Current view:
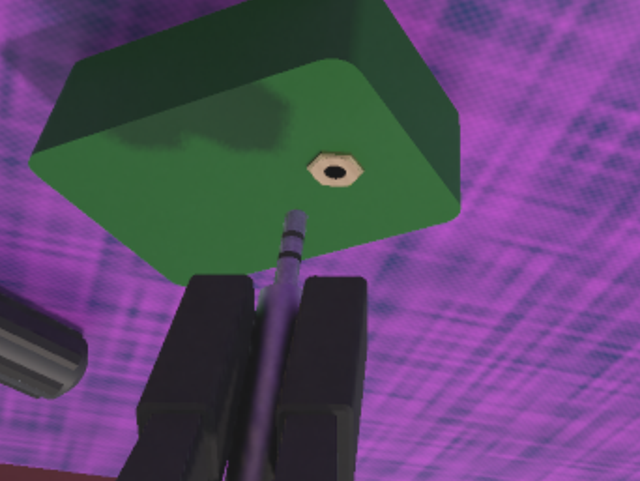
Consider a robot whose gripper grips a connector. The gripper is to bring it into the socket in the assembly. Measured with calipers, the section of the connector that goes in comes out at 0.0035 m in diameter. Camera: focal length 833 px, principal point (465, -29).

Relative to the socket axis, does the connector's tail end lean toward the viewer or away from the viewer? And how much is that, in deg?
0°

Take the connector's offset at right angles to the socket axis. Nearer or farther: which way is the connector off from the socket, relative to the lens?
Nearer
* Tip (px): (296, 213)
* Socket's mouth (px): (335, 172)
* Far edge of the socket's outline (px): (334, 178)
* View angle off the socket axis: 54°
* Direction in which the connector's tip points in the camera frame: [-0.02, -0.64, 0.77]
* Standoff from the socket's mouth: 10.9 mm
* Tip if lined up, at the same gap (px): (328, 227)
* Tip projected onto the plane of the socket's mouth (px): (305, 157)
